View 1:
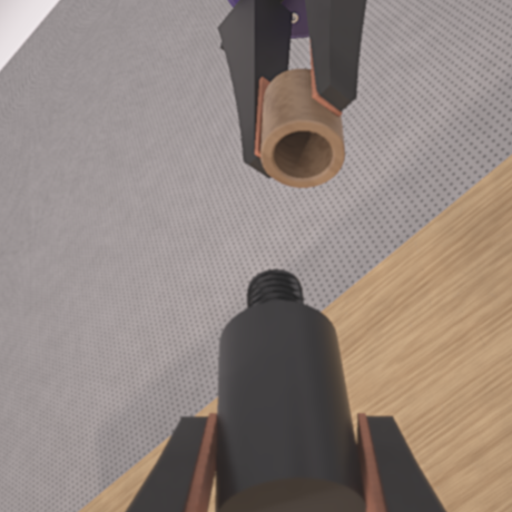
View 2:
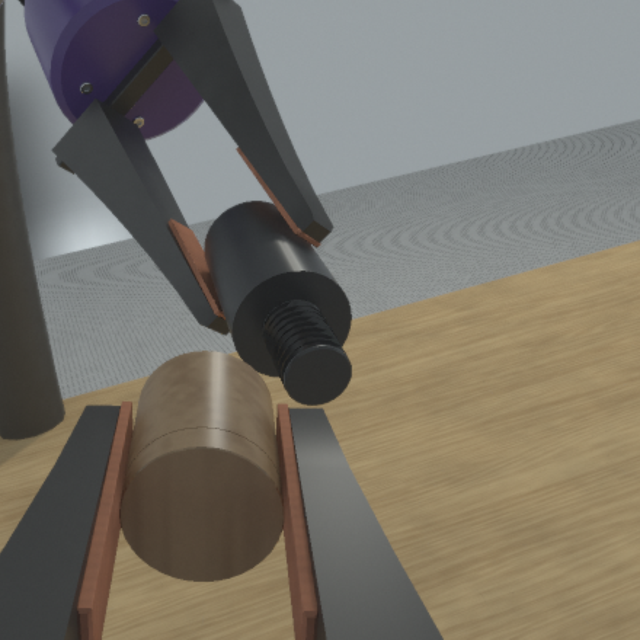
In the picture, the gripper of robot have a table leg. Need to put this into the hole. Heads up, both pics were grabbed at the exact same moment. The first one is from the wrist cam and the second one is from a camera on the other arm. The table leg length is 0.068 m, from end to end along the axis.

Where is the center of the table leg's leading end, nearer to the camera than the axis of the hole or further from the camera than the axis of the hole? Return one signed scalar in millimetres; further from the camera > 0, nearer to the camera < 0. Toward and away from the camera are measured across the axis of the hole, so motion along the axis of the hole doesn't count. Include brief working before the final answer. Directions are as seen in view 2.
View 2: tip at (318, 377), hole at (205, 409)
View 1: tip at (274, 289), hole at (303, 156)
Let g be the gap along the axis, d the offset away from view 2's camera, and s the offset to the right in view 2
s ≈ 22.7 mm
In view 2 it looks 7.4 mm out along the axis: 0.55 g - 0.83 d + 0.12 s = 7.4
In view 1 it looks 36.5 mm out along the axis: 0.61 g + 0.61 d + 0.51 s = 36.5
Solving: g = 28.0 mm, d = 12.9 mm
Final answer: +12.9
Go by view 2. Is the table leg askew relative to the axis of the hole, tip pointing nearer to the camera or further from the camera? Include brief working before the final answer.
Tip at (318, 377)
50 mm back along its center line: (265, 273)
If it were straight, that would be at (297, 282)
The difference has a component of 13.9 px nearer to the camera
At about 3.31 px/mm, that's 13.9 / 3.31 = 4.2 mm
Its back end leans asin(4.2 / 50) = 5° that way, so its tip points further from the camera
Final answer: Further
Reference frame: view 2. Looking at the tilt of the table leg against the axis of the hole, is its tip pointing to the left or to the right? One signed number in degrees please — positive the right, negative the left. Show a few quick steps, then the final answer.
Tip at (318, 377)
50 mm back along its center line: (265, 273)
If it were straight, that would be at (297, 282)
The difference has a component of 30.4 px to the left
At about 3.62 px/mm, that's 30.4 / 3.62 = 8.4 mm
Its back end leans asin(8.4 / 50) = 10° that way, so its tip points to the right
Final answer: +10
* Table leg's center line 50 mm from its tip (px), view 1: (285, 441)
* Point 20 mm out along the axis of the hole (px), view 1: (304, 204)
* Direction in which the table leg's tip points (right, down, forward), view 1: [-0.06, -0.59, 0.80]
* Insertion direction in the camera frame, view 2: [-0.01, 0.32, -0.95]
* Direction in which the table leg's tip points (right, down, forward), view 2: [0.17, 0.38, -0.91]
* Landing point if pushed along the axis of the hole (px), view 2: (337, 458)
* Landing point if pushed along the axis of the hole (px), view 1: (275, 220)
